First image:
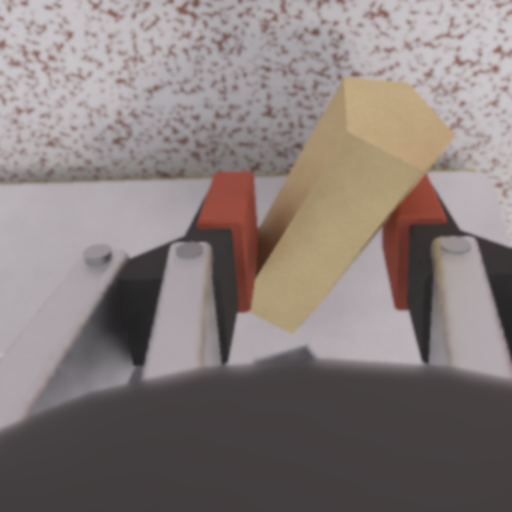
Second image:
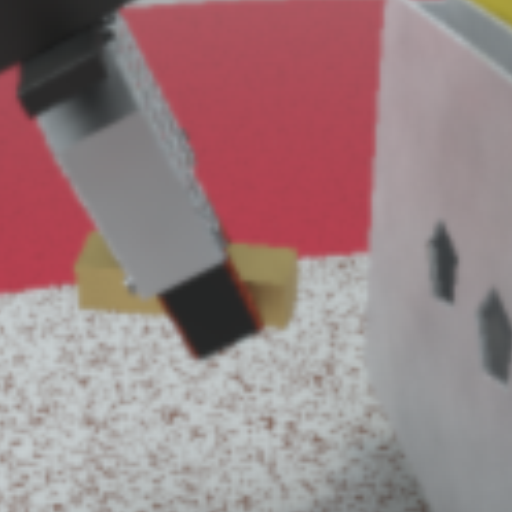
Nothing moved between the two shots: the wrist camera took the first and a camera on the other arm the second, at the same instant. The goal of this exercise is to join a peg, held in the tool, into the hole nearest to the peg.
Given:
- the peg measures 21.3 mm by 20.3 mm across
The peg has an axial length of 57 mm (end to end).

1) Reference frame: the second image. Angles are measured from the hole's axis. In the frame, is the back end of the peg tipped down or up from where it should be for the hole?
up
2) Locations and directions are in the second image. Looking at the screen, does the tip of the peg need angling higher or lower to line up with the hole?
Higher
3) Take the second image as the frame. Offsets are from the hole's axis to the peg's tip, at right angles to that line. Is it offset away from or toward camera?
Away
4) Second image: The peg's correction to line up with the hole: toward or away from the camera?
Toward
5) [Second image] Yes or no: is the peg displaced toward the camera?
No
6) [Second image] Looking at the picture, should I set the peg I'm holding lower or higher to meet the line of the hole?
higher
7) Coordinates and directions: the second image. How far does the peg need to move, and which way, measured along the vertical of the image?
3.0 mm toward the top
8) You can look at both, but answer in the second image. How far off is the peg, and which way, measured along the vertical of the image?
3.0 mm toward the bottom
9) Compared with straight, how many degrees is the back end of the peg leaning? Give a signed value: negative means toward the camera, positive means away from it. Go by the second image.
+20.1°
